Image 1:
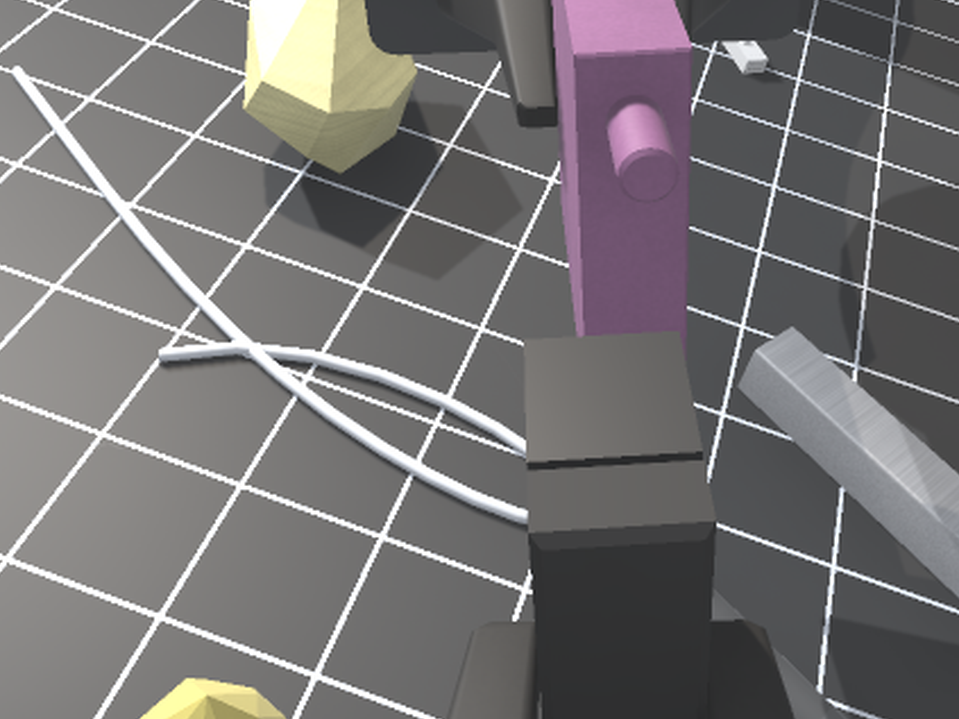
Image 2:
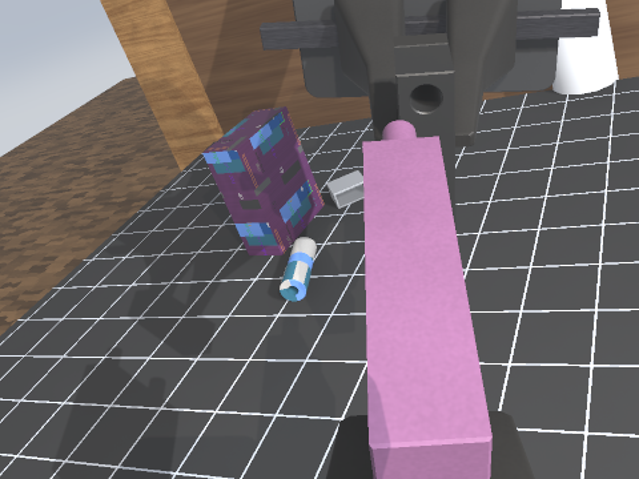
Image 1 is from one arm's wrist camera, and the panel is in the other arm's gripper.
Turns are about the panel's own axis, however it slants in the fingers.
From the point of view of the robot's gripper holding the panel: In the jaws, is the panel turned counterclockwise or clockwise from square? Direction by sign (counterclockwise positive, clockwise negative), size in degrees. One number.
0

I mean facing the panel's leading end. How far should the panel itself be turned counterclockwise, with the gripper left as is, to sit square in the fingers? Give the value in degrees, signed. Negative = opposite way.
0
